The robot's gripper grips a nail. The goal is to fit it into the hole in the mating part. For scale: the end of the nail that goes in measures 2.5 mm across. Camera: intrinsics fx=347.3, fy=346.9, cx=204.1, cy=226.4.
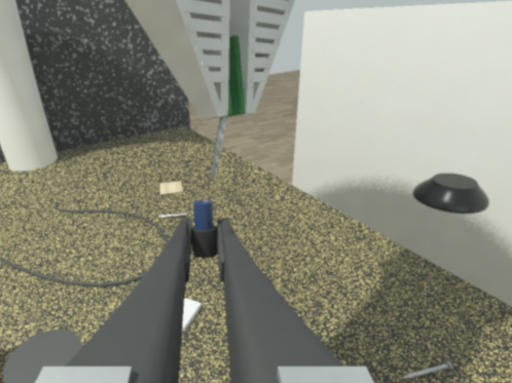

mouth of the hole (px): (202, 202)
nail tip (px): (211, 183)
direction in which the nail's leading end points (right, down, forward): [-0.17, 0.96, 0.21]
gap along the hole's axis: 10.1 mm
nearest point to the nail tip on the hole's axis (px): (201, 179)
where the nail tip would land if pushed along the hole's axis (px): (212, 208)
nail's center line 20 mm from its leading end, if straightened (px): (209, 129)

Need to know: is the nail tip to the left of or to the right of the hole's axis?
right

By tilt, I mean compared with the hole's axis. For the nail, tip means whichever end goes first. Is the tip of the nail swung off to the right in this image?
No.

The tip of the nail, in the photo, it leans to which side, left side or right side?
left

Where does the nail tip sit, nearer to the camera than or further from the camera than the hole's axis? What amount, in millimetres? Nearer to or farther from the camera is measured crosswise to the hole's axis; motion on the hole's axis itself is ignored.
Unclear from this view: somewhere between 24.0 mm nearer and 13.0 mm nearer. I'd look again from closer, or from another side.

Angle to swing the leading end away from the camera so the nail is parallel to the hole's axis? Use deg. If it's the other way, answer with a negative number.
2
